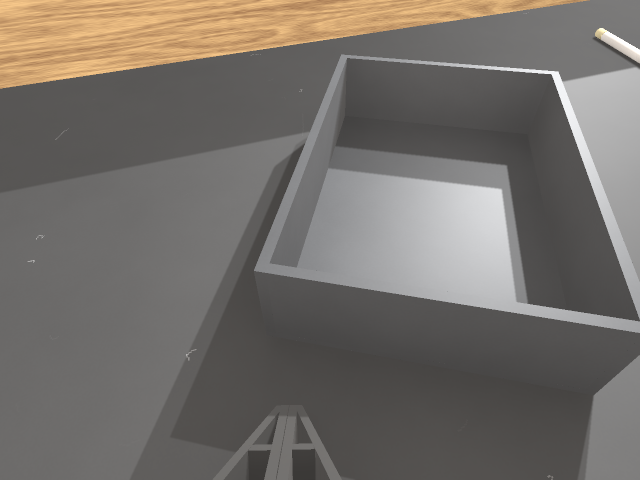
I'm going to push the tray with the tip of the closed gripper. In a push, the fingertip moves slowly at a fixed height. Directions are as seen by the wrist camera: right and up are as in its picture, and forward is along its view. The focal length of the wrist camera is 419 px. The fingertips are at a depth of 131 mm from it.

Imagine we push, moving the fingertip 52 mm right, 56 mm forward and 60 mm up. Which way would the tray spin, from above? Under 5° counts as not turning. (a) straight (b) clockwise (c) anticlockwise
a
